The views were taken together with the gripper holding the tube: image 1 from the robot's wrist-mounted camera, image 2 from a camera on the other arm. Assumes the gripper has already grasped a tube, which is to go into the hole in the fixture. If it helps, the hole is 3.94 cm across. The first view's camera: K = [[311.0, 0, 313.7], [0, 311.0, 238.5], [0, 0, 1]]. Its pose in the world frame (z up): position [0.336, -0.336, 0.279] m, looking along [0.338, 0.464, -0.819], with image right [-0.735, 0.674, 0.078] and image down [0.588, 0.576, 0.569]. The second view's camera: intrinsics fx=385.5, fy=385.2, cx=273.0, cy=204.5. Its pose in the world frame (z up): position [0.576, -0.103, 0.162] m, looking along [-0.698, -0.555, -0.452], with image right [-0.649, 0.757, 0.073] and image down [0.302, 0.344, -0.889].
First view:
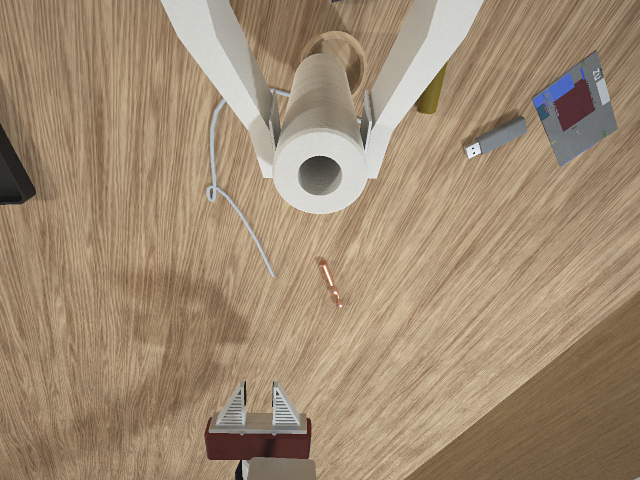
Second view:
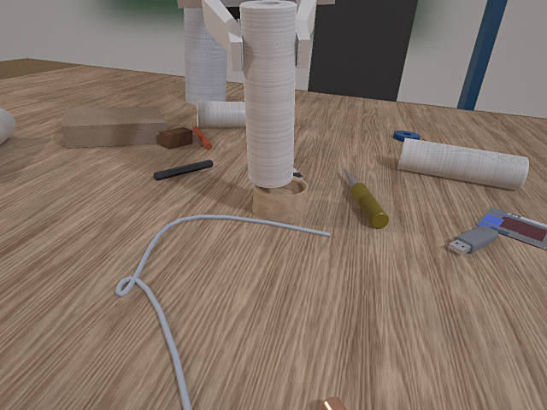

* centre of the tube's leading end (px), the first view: (320, 83)
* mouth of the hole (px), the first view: (334, 70)
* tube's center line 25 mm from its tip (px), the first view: (320, 94)
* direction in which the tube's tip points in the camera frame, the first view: [0.02, -0.65, 0.76]
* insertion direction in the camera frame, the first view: [-0.08, -0.57, 0.82]
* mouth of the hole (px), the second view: (281, 184)
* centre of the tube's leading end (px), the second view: (270, 176)
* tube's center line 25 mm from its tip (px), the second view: (270, 149)
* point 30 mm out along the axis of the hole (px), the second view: (284, 151)
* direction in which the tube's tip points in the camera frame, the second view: [0.01, 0.83, 0.55]
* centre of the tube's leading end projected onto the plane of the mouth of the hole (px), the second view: (270, 187)
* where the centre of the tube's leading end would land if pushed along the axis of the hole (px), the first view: (319, 81)
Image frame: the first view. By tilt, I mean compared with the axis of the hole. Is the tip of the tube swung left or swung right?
It's swung right.
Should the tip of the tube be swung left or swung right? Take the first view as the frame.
It should be swung left.
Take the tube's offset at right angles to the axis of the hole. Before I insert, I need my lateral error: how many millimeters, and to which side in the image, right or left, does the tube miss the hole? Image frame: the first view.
10.8 mm, left
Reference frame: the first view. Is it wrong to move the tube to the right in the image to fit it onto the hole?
No
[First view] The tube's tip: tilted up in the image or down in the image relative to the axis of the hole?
up
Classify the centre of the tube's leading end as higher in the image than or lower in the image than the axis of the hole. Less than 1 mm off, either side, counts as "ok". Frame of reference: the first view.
lower
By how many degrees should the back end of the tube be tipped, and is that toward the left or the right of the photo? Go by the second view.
4°, toward the right.
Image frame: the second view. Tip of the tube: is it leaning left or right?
Right.
